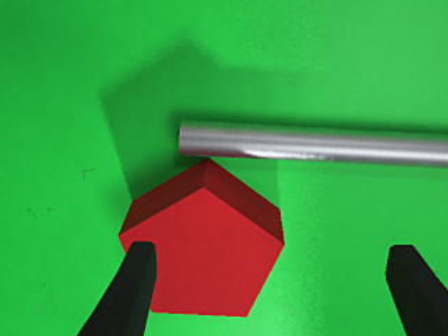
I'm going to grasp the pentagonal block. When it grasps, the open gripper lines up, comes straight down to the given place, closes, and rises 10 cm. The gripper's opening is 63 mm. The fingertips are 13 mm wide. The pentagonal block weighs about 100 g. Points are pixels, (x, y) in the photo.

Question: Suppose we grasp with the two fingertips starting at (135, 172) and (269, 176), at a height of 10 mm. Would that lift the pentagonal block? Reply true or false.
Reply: false
